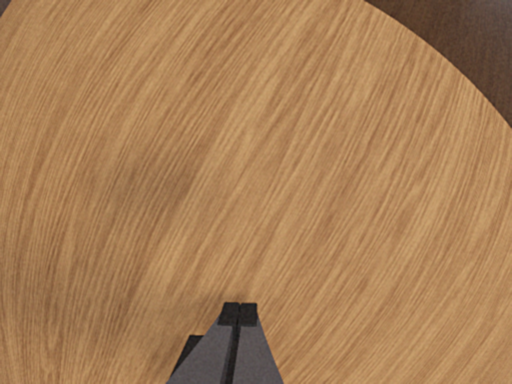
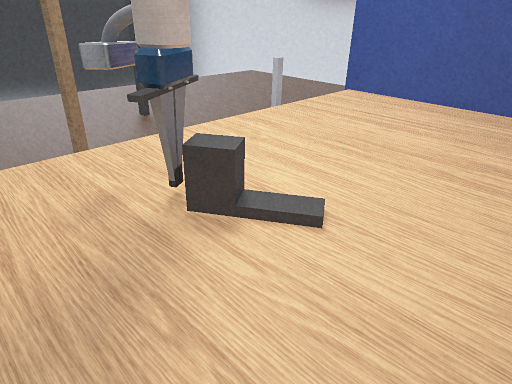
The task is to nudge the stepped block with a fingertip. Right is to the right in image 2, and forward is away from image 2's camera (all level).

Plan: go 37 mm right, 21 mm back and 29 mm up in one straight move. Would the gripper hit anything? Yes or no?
Yes
